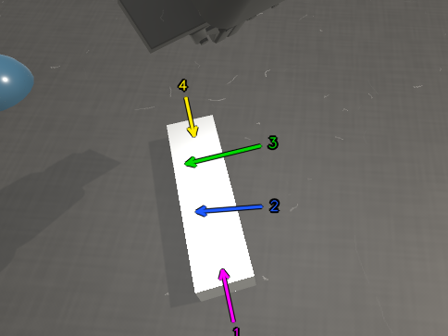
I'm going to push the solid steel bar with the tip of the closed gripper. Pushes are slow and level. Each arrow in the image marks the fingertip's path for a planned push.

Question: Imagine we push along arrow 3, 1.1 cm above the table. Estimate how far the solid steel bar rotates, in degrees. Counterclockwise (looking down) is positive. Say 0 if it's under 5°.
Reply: 30
